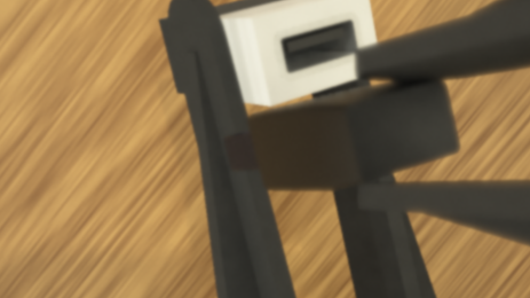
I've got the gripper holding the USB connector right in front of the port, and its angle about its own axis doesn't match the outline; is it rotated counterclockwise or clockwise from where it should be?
It's rotated 3° clockwise from where it should be.
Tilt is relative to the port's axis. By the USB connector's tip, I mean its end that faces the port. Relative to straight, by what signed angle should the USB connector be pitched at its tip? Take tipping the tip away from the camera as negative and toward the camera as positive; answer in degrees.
+7°
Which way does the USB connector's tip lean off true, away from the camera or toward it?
Away
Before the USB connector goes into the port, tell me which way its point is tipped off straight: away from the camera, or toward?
Away
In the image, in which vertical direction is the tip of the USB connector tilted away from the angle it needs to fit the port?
Down
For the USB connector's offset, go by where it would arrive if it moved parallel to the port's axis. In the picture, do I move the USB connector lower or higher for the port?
Move it higher in the picture.
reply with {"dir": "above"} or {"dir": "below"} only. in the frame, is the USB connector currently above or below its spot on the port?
{"dir": "below"}
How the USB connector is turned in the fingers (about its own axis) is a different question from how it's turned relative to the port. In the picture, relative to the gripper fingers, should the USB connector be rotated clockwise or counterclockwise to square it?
It should be rotated clockwise.
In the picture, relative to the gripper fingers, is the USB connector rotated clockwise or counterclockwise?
It's rotated counterclockwise.
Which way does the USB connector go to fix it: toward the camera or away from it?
Away from the camera, 8.8 mm.
